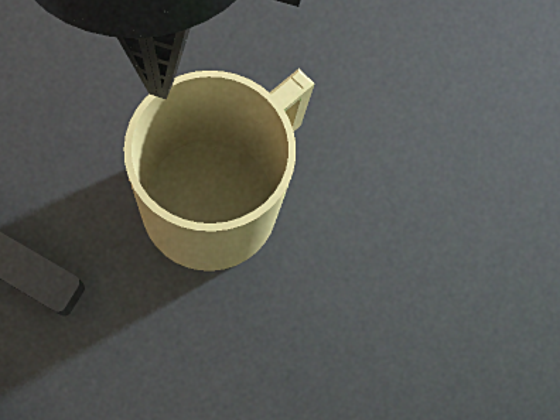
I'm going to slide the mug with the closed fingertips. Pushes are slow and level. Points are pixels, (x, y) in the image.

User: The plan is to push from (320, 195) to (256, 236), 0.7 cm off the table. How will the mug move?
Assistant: It slides, and turns clockwise by about 35° (seen from above).

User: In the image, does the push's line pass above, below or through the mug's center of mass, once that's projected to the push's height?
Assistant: Below it

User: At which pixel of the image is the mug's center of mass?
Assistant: (217, 174)

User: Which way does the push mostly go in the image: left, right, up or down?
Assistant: left
